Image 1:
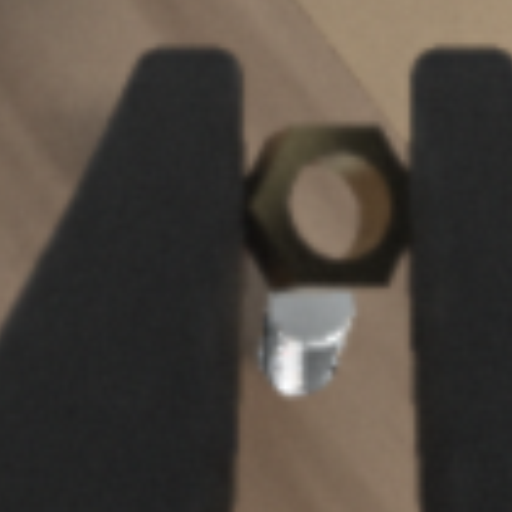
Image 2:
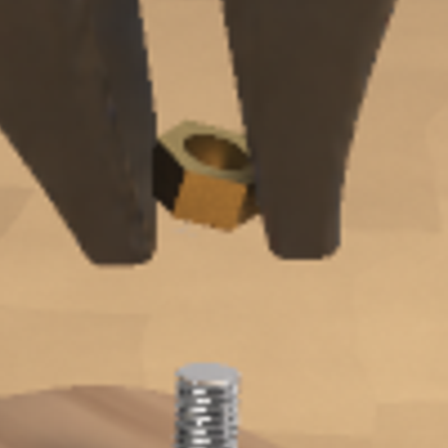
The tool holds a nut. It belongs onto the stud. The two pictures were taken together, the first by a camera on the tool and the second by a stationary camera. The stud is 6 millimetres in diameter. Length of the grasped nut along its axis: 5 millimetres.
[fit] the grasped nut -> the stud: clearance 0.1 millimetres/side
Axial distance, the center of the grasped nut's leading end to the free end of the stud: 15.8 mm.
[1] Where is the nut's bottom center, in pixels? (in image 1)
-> (311, 215)
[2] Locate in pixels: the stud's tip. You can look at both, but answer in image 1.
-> (311, 303)
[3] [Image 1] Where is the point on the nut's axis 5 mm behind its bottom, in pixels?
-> (340, 206)
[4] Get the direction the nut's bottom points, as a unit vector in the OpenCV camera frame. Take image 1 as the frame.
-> [-0.34, 0.16, 0.92]
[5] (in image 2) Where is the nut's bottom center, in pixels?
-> (200, 200)
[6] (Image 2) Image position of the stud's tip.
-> (208, 371)
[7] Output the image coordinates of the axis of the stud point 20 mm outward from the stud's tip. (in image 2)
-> (215, 157)
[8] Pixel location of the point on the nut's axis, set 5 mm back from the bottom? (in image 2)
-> (216, 153)
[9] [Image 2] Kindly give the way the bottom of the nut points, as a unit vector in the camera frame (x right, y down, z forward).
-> [-0.27, 0.83, 0.49]
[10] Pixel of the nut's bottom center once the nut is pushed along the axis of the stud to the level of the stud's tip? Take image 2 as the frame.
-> (195, 369)
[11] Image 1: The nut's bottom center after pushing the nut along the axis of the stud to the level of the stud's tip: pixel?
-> (294, 294)
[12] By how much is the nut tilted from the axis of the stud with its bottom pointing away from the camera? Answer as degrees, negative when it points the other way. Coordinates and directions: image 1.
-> 9
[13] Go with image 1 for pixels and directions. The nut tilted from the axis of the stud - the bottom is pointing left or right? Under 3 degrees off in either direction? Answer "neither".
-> left
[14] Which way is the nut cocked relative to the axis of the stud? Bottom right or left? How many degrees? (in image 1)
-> left, 18 degrees
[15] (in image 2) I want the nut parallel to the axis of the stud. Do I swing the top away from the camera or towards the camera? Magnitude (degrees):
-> away, 13 degrees
